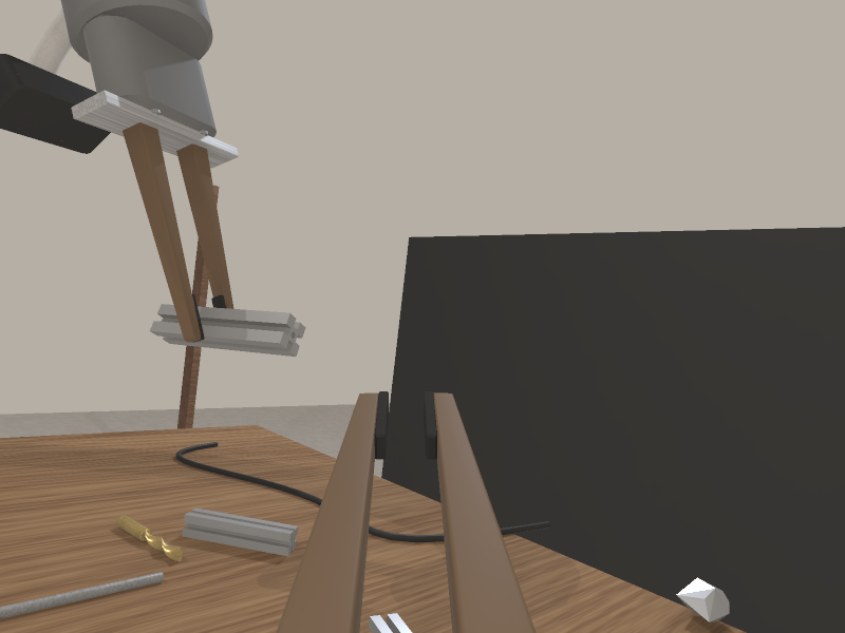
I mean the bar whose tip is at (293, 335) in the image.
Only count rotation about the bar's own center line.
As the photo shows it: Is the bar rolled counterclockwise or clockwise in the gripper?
Clockwise
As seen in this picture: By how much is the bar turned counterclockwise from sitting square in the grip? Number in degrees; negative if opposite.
-27
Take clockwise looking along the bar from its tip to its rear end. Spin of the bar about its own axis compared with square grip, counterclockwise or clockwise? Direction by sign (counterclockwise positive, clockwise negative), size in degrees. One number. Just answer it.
-27
